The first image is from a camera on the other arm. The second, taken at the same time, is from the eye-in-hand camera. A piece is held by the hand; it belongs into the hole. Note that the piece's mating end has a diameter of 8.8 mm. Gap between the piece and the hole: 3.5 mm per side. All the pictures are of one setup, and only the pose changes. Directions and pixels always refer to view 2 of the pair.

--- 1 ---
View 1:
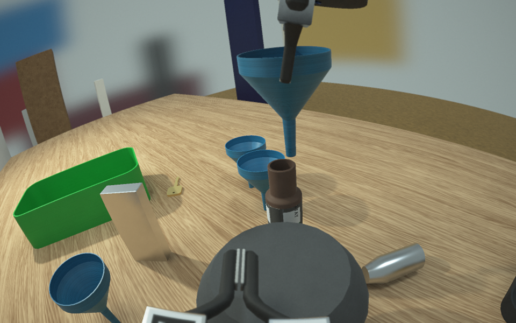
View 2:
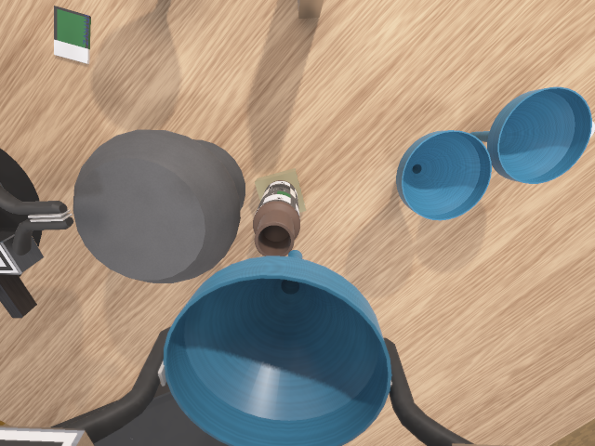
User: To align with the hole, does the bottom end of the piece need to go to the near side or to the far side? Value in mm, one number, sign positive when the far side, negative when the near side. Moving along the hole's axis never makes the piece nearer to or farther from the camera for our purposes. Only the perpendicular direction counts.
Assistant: -6.7
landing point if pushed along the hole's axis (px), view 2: [295, 254]
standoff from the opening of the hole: 2.2 mm

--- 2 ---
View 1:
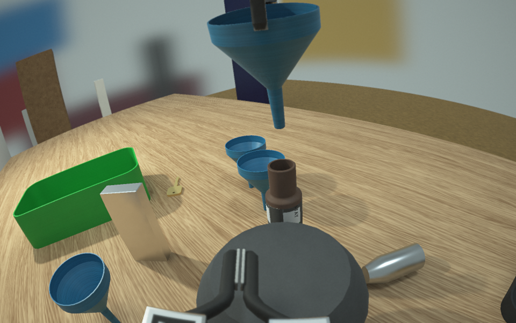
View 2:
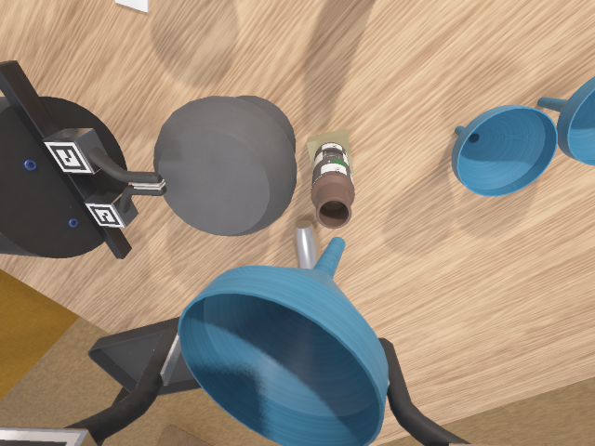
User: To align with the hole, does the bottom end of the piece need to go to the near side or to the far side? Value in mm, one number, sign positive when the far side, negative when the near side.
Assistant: -1.0
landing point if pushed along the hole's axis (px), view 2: [336, 215]
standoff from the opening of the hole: 26.9 mm

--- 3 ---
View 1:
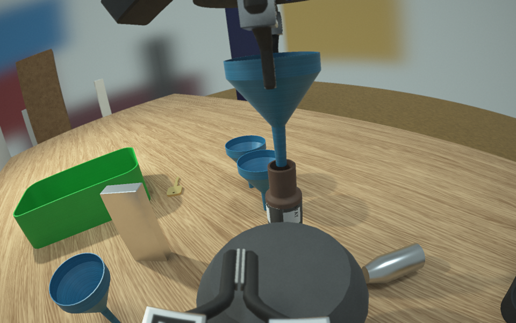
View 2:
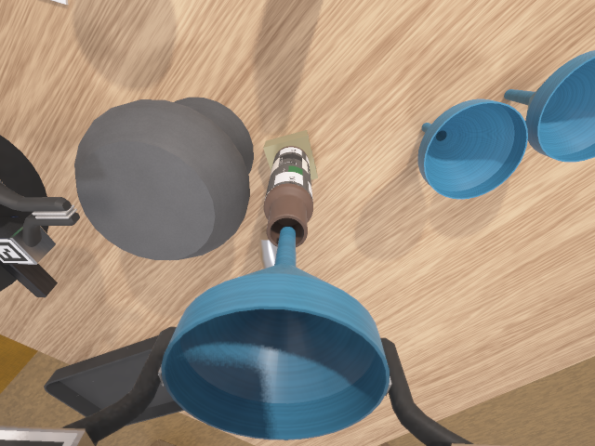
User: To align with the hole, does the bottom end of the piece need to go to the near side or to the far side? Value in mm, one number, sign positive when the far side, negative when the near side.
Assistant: 0.0
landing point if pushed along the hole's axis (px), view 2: [287, 232]
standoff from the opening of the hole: 0.2 mm

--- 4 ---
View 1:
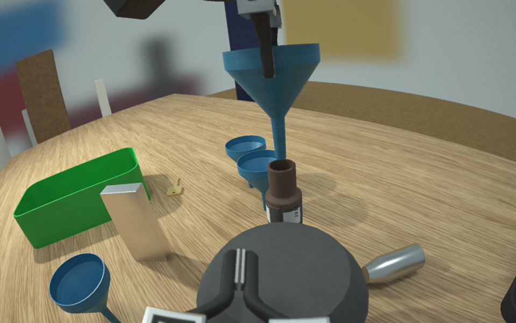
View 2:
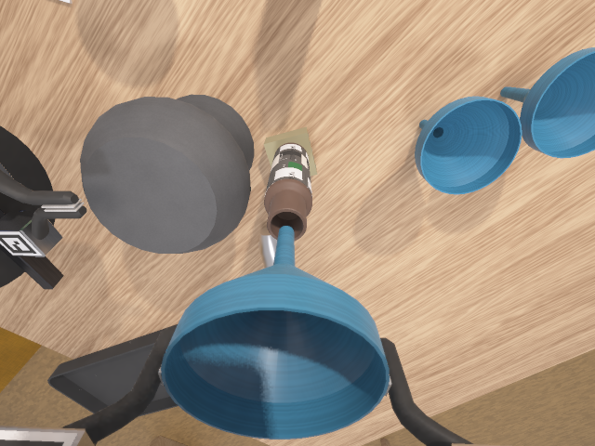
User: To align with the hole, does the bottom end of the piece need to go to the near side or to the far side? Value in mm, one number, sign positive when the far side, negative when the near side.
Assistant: 0.0
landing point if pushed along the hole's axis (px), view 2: [286, 226]
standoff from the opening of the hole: 5.5 mm
